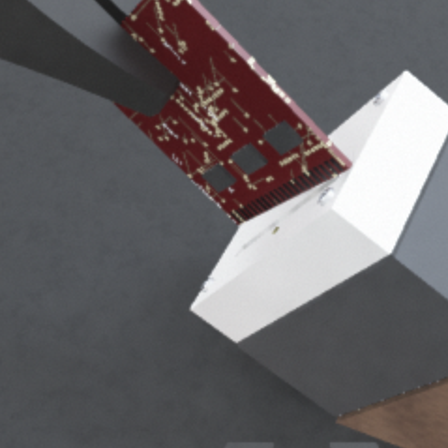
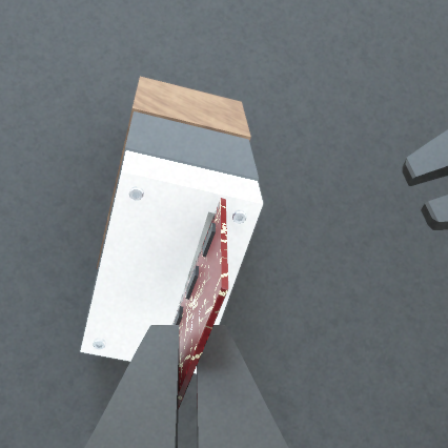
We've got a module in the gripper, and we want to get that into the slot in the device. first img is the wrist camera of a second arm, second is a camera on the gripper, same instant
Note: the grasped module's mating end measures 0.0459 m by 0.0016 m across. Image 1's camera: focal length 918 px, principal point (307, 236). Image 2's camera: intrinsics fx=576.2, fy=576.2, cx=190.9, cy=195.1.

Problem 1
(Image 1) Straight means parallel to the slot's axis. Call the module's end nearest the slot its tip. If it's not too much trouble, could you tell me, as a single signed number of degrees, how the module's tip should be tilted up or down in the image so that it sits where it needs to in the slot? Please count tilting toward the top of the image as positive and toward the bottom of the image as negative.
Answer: +7.2°
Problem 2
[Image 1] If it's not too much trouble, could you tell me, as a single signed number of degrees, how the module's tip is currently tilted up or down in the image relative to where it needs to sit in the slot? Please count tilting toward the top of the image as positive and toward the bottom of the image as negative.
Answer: -7.2°
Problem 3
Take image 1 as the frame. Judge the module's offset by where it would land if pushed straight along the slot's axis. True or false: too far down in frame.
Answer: False
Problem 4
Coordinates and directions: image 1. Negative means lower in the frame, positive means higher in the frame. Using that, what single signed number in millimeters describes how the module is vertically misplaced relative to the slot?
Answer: +4.1 mm
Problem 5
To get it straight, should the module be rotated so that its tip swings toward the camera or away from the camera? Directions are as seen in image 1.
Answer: Toward the camera
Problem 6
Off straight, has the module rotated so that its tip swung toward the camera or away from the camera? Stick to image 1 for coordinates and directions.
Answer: Away from the camera
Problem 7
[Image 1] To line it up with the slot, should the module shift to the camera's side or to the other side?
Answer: the other side
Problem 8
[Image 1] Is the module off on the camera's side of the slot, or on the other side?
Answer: the camera's side
